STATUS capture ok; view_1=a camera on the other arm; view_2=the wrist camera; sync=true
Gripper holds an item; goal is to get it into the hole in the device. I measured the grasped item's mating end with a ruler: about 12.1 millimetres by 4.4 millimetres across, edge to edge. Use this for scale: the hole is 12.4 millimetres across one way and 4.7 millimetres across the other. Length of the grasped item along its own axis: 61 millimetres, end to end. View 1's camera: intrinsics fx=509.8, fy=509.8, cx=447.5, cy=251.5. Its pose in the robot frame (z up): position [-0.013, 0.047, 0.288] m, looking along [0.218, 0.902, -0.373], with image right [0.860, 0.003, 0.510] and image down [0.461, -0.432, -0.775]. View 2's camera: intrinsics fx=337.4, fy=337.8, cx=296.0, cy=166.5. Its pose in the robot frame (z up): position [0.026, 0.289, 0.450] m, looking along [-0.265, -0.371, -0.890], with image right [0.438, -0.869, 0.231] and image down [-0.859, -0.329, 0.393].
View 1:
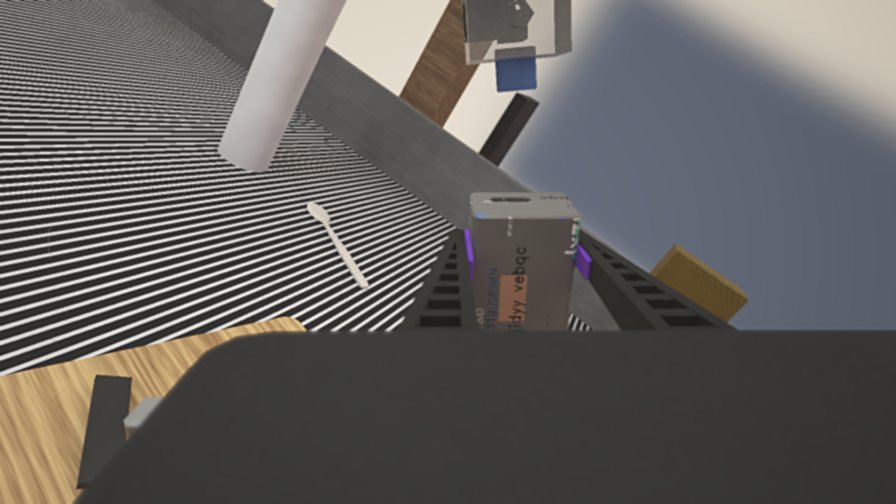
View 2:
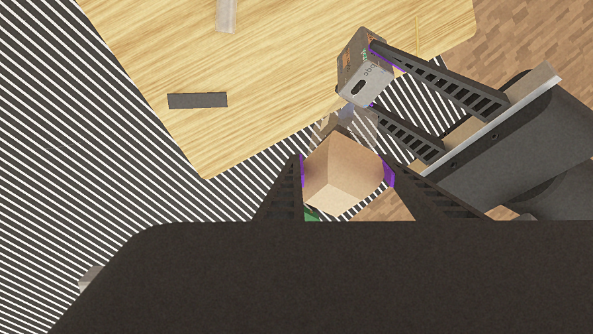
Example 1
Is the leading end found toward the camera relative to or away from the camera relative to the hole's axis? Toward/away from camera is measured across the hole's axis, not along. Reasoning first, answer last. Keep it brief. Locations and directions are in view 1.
View 1: leading end at (516, 90), hole at (510, 199)
View 2: leading end at (346, 109), hole at (358, 87)
Let g be the gap along the axis, d the offset away from view 1's camera, and s the offset to the right in view 1
s ≈ 0.1 mm
In view 1 it looks 32.5 mm out along the axis: 0.95 g + 0.3 d = 32.5
In view 2 it looks 10.8 mm out along the axis: 0.6 g - 0.61 d - 0.52 s = 10.8
Solving: g = 30.4 mm, d = 12.1 mm
=> Away
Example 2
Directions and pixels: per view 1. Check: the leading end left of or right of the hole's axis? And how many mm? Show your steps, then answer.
Leading end at (516, 90), hole at (510, 199)
Gap along the axis ≈ 30.3 mm
Pushed straight in, it lands at (511, 188)
Its miss has a component of 0.4 px right
Scale that way ≈ 3.22 px/mm
Offset = 0.4 / 3.22 = 0.1 mm
=> Right, 0.1 mm
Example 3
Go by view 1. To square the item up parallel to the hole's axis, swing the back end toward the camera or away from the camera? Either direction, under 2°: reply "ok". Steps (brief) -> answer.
If it were straight, the item would be seen about 84° from end-on
It's seen about 89° from end-on
Its back end leans 89 - 84 = 5° away from the camera, so its leading end points toward the camera
=> Toward
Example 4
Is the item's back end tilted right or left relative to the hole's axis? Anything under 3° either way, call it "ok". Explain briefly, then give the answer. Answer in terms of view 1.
Leading end at (516, 90)
20 mm back along its center line: (513, 18)
If it were straight, that would be at (520, 17)
The difference has a component of 7.2 px left
At about 3.52 px/mm, that's 7.2 / 3.52 = 2.0 mm
Its back end leans asin(2.0 / 20) = 6° that way, so its leading end points right
=> Left
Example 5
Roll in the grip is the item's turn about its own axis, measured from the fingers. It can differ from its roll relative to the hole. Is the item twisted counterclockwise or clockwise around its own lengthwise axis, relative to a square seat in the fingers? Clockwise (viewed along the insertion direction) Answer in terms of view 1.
Clockwise
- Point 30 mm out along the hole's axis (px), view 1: (516, 96)
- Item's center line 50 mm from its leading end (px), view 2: (335, 181)
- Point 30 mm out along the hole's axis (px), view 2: (361, 119)
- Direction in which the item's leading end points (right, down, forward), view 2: [0.19, -0.76, 0.62]
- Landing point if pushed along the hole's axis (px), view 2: (344, 76)
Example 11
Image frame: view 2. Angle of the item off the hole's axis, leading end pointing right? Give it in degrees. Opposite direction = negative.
8
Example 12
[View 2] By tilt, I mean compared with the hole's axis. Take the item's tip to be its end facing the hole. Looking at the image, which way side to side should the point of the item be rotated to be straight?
Left
